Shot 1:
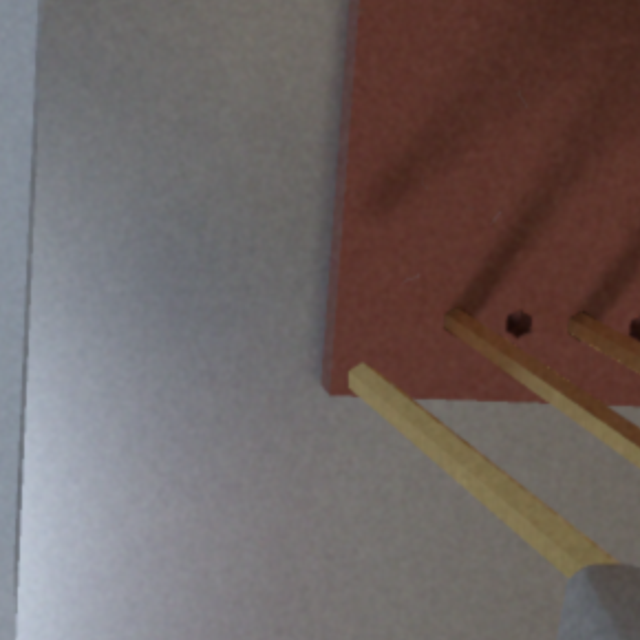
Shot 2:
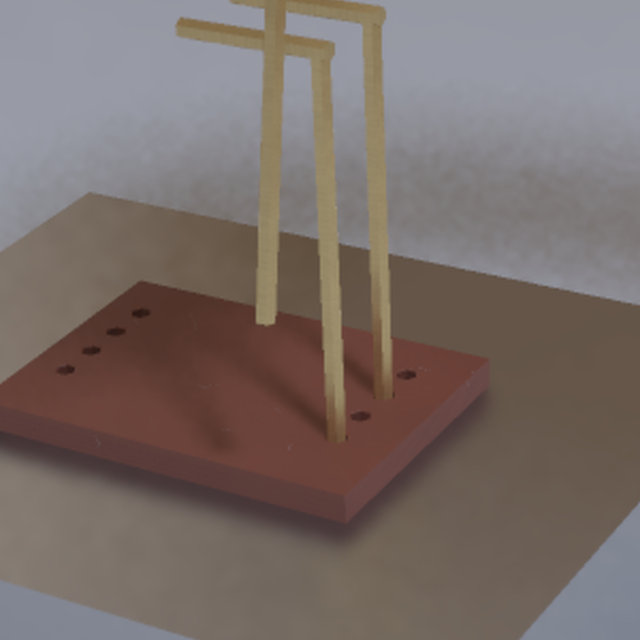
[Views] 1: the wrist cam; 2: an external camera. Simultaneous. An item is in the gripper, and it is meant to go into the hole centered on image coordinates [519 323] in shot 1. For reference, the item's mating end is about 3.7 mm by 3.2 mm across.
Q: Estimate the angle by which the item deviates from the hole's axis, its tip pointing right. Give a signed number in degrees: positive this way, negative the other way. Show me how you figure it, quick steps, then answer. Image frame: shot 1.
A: Tip at (361, 377)
30 mm back along its center line: (471, 469)
If it were straight, that would be at (439, 459)
The difference has a component of 33.0 px right
At about 10.57 px/mm, that's 33.0 / 10.57 = 3.1 mm
Its rear end leans asin(3.1 / 30) = 6° that way, so its tip points left
Answer: -6
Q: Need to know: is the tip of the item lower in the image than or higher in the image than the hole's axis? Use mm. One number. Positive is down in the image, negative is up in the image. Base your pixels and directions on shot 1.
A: -1.3
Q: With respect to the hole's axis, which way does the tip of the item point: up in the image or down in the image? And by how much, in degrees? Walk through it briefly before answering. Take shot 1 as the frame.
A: Tip at (361, 377)
30 mm back along its center line: (471, 469)
If it were straight, that would be at (439, 459)
The difference has a component of 10.7 px down in the image
At about 10.29 px/mm, that's 10.7 / 10.29 = 1.0 mm
Its rear end leans asin(1.0 / 30) = 2° that way, so its tip points up in the image
Answer: up, 2 deg
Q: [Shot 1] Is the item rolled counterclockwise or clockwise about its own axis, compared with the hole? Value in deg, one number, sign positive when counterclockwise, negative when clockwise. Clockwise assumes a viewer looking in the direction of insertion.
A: 3
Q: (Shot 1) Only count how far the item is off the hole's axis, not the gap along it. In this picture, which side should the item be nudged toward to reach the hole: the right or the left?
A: It should be nudged toward the right.
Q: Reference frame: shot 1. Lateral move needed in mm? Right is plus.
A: 30.4 mm
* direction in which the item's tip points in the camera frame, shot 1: [-0.14, -0.18, 0.97]
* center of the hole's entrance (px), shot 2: (360, 415)
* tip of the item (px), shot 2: (265, 322)
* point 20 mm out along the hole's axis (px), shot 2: (356, 317)
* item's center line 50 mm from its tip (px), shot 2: (274, 30)
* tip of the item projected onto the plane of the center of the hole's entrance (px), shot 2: (275, 493)
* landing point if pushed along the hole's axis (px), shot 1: (302, 316)
